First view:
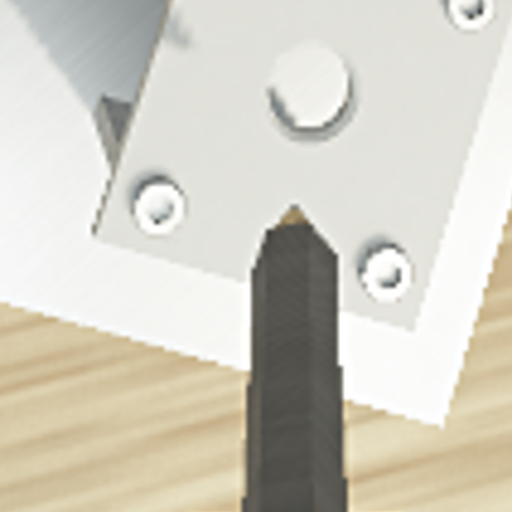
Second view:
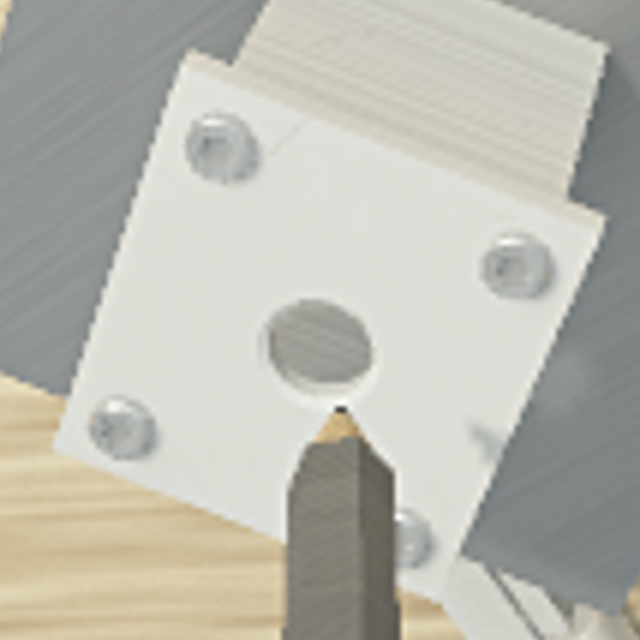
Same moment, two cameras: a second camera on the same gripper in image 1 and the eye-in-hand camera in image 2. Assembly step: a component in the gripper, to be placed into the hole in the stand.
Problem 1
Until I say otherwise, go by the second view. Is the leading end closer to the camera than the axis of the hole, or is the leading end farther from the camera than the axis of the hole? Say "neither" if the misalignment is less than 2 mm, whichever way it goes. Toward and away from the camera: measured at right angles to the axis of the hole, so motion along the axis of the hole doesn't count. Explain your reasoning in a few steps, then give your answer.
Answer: The second view: leading end at (340, 410), hole at (318, 355)
The first view: leading end at (294, 208), hole at (312, 92)
Let g be the gap along the axis, d the offset away from the second view's camera, and s the offset to the right in the second view
s ≈ 3.4 mm
In the second view it looks 3.4 mm out along the axis: 0.52 g + 0.86 d - 0.01 s = 3.4
In the first view it looks 7.9 mm out along the axis: 0.33 g - 0.56 d - 0.76 s = 7.9
Solving: g = 19.0 mm, d = -7.5 mm
=> Closer
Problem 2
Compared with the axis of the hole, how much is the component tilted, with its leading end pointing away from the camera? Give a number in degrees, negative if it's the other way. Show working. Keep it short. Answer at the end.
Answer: Leading end at (340, 410)
30 mm back along its center line: (340, 595)
If it were straight, that would be at (262, 615)
The difference has a component of 42.7 px closer to the camera
At about 11.23 px/mm, that's 42.7 / 11.23 = 3.8 mm
Its tail end leans asin(3.8 / 30) = 7° that way, so its leading end points farther from the camera
=> 7
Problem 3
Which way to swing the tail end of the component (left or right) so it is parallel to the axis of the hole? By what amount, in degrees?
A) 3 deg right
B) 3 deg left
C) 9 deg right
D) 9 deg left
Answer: D
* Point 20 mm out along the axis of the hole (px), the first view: (350, 148)
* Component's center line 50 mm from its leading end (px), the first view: (294, 465)
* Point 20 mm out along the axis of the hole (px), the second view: (271, 472)
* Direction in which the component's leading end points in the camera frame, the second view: [0.00, -0.47, 0.88]
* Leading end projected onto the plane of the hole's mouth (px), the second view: (382, 301)
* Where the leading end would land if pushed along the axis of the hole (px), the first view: (262, 150)
